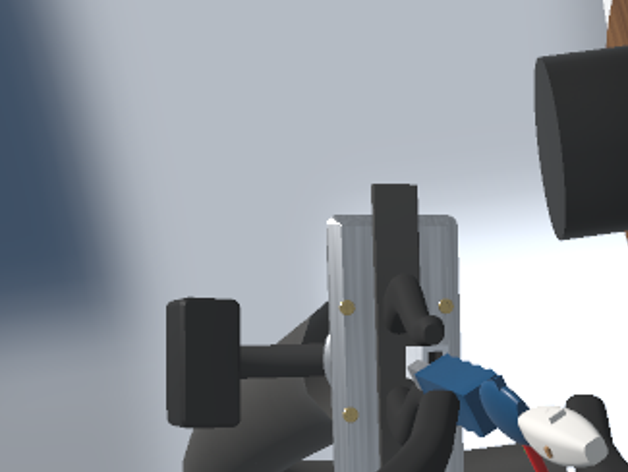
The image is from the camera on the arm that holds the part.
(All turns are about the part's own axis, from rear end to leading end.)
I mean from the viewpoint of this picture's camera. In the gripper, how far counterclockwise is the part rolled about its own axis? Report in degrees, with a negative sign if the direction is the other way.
28.9
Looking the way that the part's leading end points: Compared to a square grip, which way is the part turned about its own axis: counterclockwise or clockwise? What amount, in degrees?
Counterclockwise, 28.9°
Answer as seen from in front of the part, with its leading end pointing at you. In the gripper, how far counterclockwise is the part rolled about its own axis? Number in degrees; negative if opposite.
-28.9
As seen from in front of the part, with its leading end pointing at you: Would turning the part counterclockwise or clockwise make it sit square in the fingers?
Counterclockwise
